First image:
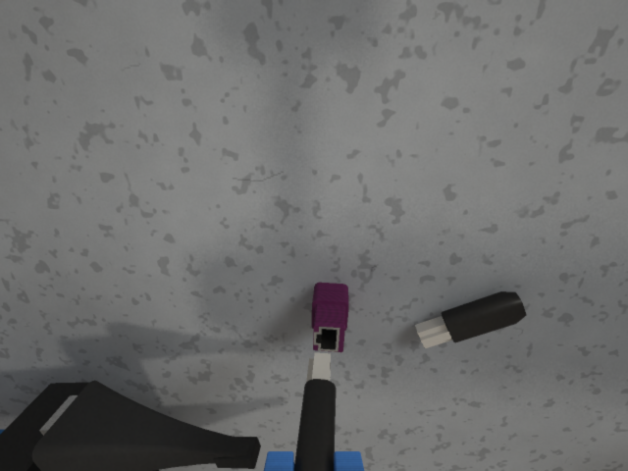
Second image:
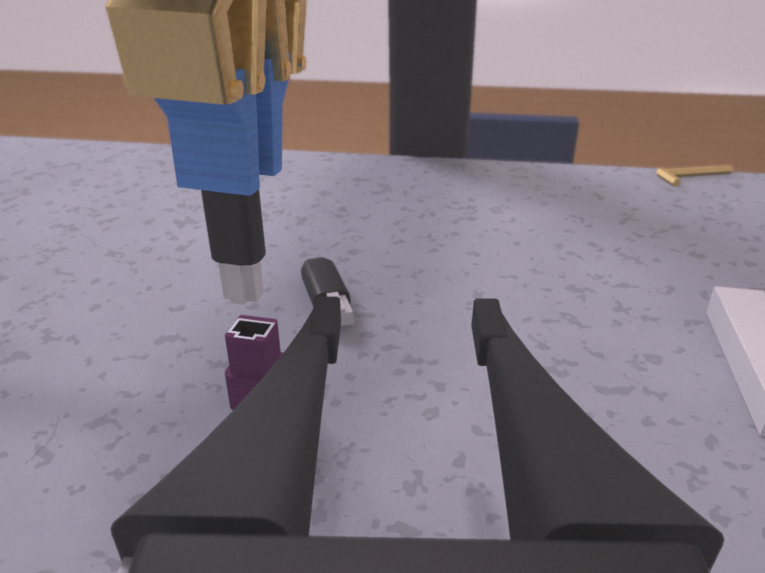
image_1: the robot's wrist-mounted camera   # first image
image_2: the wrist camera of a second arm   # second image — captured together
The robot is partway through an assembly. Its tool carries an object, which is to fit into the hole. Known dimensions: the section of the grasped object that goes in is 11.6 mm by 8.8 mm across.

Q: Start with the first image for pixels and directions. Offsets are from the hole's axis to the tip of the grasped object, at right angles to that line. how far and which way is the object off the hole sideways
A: 2 mm left

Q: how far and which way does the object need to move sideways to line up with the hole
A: 2 mm right

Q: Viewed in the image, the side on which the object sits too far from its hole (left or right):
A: Left
